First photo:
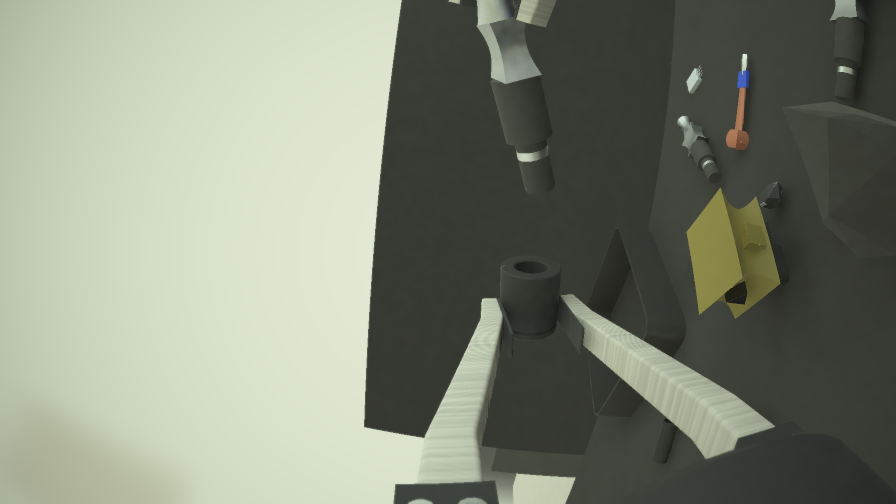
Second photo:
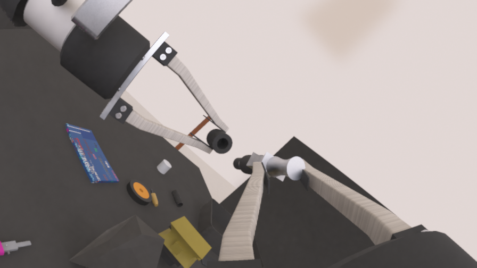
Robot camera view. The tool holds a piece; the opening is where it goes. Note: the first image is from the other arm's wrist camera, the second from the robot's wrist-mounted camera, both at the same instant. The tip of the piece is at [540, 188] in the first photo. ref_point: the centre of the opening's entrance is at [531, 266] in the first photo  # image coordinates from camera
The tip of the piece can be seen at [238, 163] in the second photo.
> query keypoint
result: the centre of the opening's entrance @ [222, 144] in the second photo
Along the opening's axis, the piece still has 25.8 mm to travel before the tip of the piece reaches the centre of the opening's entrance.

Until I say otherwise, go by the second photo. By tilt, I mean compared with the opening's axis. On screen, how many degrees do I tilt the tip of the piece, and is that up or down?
17.2°, up
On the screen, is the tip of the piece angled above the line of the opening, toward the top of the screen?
No
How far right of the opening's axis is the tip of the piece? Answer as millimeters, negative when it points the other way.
6.8
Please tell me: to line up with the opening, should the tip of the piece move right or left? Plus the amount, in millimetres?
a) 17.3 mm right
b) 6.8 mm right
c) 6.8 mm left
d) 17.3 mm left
c
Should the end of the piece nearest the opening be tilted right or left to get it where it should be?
right
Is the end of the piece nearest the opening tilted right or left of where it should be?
left
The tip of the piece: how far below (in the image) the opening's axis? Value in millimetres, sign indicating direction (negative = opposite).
13.4
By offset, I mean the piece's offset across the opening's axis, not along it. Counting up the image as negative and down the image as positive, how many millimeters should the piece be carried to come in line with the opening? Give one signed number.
-13.4 mm
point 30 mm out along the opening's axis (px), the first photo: [534, 184]
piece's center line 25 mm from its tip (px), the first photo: [526, 125]
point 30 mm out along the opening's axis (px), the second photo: [233, 152]
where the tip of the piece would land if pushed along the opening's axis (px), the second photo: [229, 155]
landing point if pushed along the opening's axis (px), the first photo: [537, 252]
